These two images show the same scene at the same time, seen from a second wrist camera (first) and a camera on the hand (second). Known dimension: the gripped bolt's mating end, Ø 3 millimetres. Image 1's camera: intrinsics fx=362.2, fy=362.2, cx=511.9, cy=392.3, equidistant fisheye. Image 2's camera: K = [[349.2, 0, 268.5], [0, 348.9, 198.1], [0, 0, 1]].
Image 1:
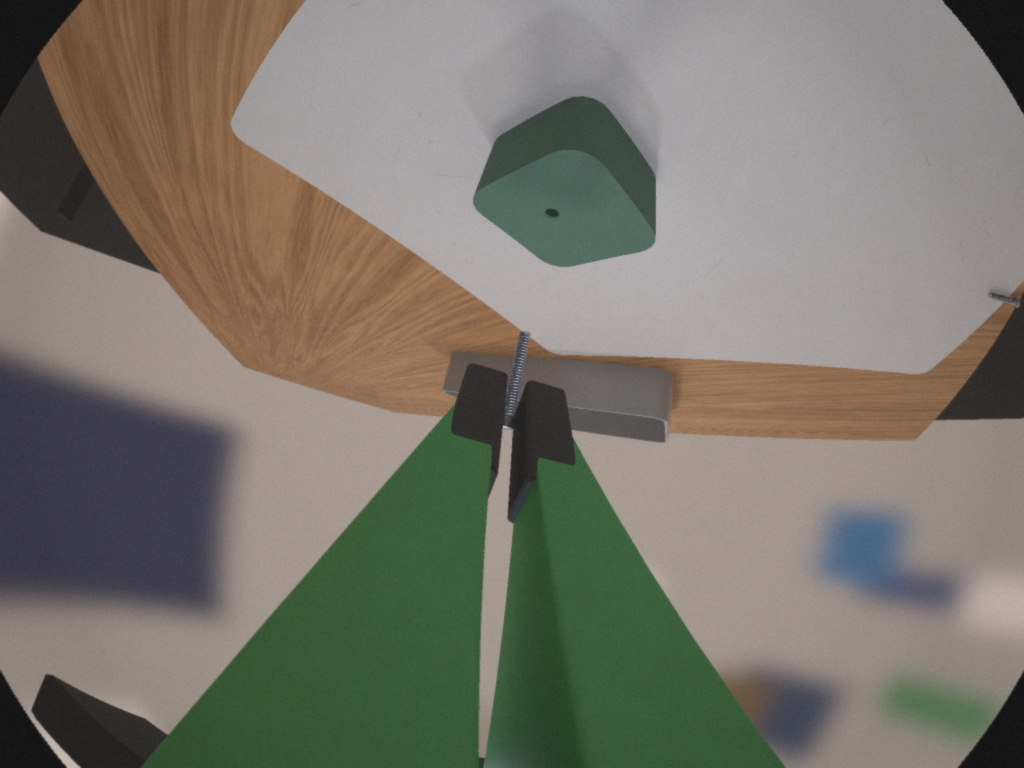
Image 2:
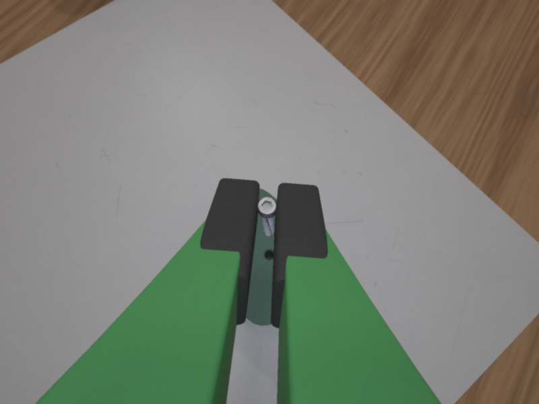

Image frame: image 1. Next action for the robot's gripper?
It's lined up and straight, so push it straight in.
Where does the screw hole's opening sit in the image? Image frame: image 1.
[551, 213]
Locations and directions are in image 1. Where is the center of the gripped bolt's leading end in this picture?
[525, 333]
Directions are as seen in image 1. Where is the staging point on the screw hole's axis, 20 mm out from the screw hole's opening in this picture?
[539, 270]
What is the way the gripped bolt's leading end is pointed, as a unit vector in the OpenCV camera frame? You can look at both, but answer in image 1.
[0.21, -0.96, 0.18]
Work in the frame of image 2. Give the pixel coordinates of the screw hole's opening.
[269, 254]
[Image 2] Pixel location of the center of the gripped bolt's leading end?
[268, 231]
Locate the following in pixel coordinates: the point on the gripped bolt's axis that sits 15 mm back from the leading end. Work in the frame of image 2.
[267, 216]
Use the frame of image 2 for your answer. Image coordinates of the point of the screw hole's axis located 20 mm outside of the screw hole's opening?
[268, 244]
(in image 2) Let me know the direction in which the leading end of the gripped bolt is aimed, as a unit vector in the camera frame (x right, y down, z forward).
[0.02, 0.34, 0.94]
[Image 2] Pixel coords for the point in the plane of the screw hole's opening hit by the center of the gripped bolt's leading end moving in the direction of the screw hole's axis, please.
[270, 255]
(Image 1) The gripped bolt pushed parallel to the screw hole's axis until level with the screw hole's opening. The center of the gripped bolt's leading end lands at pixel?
[550, 213]
